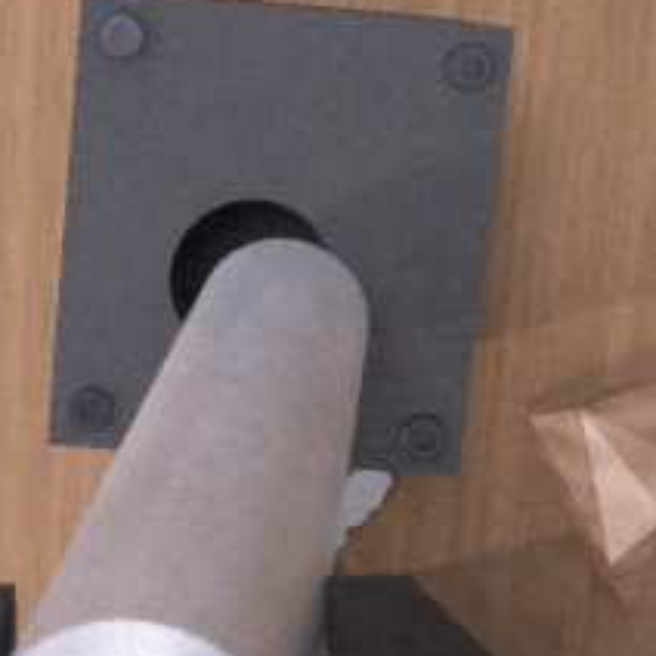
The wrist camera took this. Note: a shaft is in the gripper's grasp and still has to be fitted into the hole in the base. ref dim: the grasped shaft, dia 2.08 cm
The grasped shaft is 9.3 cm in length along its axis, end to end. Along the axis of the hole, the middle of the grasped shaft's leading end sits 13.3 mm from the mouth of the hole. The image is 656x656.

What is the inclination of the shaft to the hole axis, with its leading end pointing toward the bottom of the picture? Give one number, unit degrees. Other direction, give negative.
-6

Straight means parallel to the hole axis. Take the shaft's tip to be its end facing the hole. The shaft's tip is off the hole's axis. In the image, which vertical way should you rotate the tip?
Down

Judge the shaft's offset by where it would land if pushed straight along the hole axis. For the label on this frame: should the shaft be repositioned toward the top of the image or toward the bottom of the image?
Top

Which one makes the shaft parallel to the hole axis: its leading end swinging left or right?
Left

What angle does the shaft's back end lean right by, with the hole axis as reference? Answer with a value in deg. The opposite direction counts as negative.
-11
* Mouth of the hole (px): x=251, y=280
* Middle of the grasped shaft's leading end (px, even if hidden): x=284, y=316
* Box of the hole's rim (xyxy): [169, 199, 333, 360]
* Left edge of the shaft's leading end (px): x=216, y=312
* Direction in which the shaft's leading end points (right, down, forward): [0.17, -0.28, 0.95]
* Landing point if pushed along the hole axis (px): x=275, y=293
